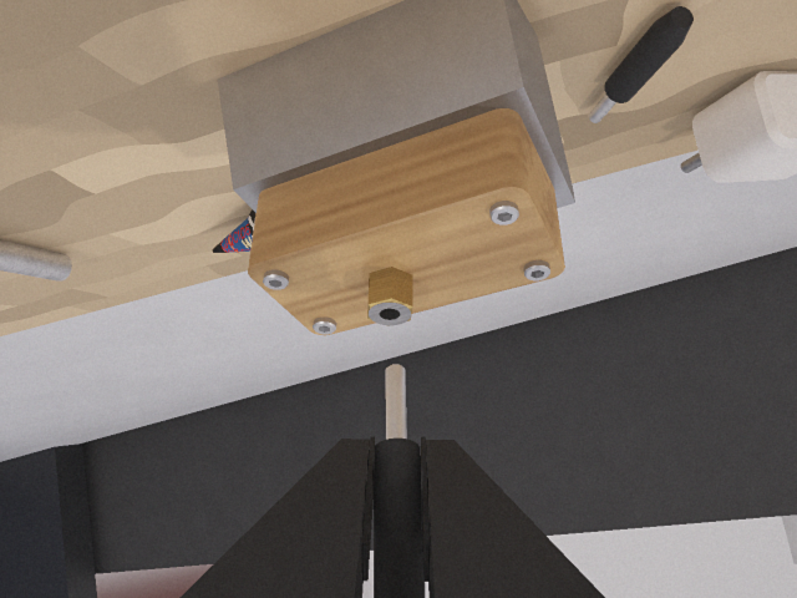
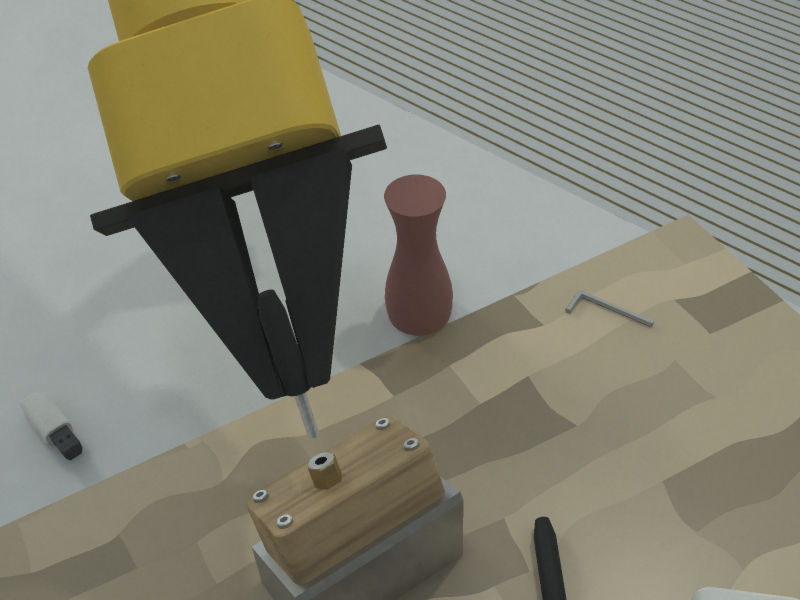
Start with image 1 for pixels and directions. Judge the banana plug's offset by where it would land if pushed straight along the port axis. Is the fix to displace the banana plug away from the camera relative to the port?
No
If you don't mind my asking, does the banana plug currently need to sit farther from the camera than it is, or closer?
closer
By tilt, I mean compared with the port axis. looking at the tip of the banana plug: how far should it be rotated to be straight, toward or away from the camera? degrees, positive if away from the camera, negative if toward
-4°
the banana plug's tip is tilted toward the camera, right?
no
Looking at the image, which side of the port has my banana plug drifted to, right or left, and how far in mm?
Right, 1 mm
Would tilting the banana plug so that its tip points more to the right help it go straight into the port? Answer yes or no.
yes
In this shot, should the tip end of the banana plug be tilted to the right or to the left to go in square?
It should be tilted to the right.
